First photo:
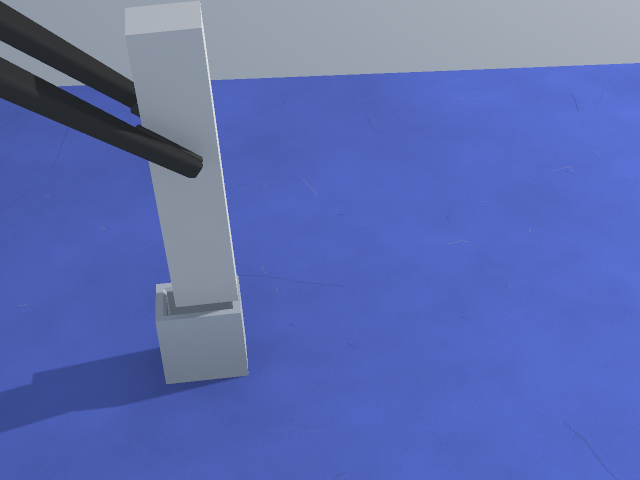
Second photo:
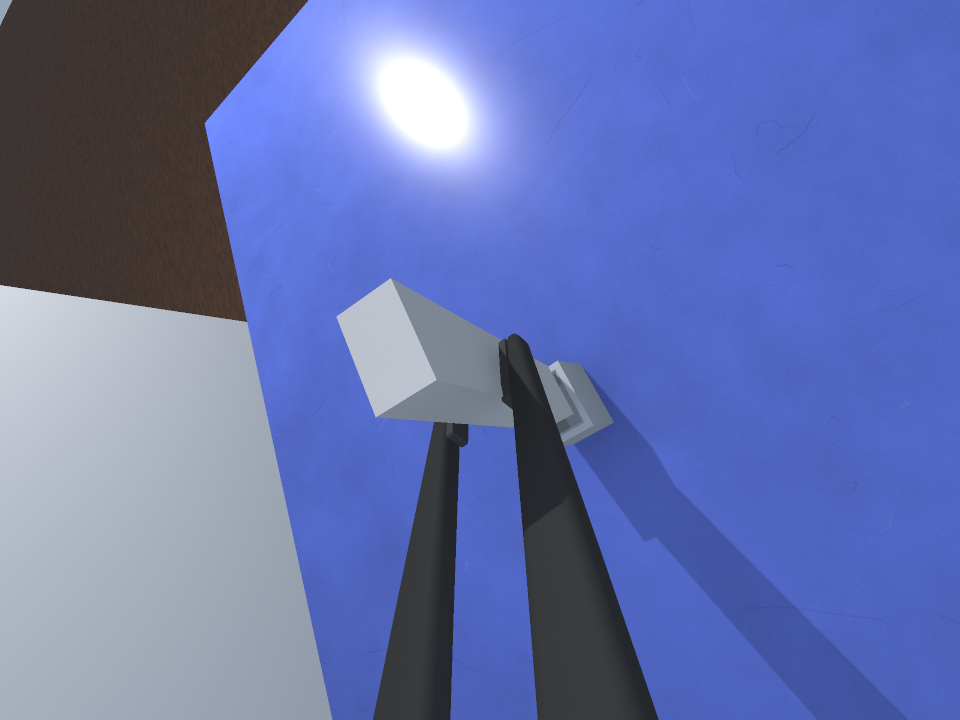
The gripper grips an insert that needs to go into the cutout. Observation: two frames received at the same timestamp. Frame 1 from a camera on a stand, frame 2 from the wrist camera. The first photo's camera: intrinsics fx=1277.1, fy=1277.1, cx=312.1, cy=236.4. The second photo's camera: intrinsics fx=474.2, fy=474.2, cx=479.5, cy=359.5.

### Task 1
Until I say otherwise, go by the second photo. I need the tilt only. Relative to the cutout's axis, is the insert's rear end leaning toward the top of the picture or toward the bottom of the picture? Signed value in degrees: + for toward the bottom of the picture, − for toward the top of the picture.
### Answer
-4

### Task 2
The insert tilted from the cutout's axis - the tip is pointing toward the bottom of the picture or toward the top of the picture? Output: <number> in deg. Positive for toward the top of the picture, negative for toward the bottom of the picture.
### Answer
-4

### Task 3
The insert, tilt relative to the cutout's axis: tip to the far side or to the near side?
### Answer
Far side

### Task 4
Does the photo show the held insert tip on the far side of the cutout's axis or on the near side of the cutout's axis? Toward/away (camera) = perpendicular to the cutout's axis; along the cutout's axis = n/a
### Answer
Far side

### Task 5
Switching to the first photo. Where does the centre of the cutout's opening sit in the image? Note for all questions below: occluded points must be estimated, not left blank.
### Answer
(197, 298)

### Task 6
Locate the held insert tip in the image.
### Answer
(206, 289)

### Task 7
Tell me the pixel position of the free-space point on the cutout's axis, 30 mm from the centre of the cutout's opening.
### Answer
(186, 224)

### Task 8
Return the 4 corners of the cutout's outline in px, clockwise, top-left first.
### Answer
(166, 289), (228, 282), (229, 307), (166, 313)

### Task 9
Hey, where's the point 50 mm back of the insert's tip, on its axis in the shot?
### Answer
(188, 178)

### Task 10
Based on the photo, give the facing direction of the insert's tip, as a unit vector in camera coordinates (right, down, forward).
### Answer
[0.05, 0.71, 0.71]

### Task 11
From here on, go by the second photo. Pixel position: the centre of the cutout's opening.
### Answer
(553, 405)

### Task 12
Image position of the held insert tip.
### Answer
(546, 397)

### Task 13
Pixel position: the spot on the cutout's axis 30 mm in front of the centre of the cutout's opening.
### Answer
(518, 406)

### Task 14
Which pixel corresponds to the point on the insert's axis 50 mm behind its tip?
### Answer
(501, 383)

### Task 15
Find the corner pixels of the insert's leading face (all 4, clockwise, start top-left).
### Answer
(519, 382), (548, 366), (573, 413), (544, 429)

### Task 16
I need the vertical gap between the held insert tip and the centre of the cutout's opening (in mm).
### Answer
3 mm

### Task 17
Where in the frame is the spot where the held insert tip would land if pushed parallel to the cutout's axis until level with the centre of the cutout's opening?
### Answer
(549, 397)

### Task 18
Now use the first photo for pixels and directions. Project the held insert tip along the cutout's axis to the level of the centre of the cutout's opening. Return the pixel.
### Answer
(207, 297)

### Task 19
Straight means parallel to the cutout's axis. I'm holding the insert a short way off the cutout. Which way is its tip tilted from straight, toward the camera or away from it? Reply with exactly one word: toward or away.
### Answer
away

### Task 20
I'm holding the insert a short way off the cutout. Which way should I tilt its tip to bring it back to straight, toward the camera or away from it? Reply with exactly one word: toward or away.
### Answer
toward

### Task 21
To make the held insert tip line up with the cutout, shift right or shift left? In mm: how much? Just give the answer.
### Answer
Left, 3 mm

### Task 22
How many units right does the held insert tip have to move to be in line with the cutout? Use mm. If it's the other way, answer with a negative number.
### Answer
-3
